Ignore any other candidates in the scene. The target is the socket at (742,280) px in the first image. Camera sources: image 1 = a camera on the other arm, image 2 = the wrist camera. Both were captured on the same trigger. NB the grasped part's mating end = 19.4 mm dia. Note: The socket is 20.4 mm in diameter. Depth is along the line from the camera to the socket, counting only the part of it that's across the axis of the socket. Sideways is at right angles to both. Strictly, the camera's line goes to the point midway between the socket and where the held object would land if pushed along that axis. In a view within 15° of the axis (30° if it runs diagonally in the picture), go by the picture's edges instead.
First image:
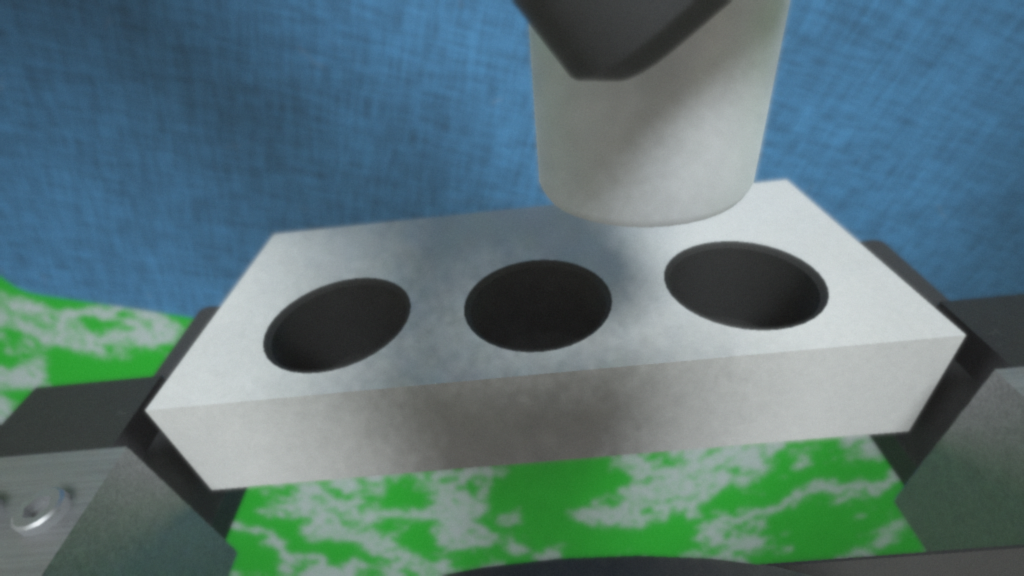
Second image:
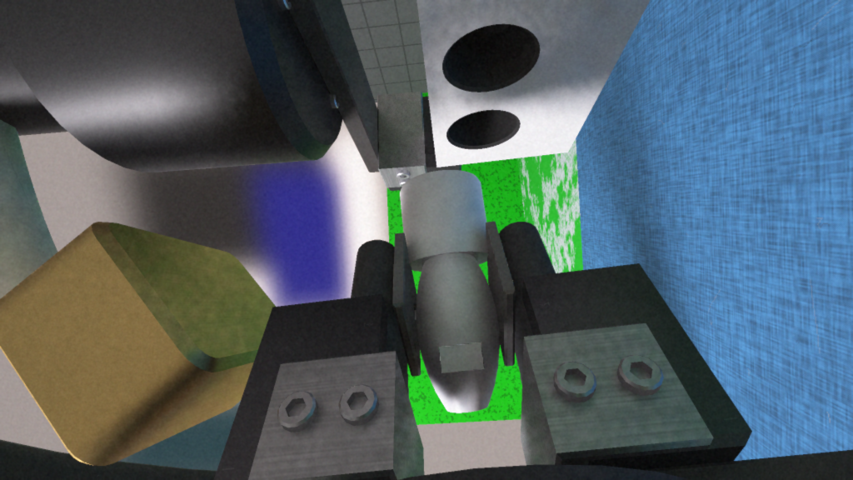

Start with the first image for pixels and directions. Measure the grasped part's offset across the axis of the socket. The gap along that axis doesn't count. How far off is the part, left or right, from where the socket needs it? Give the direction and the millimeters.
12.4 mm left

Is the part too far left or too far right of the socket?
left

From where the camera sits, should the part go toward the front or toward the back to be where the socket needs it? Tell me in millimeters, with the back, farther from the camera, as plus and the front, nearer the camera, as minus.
+20.8 mm
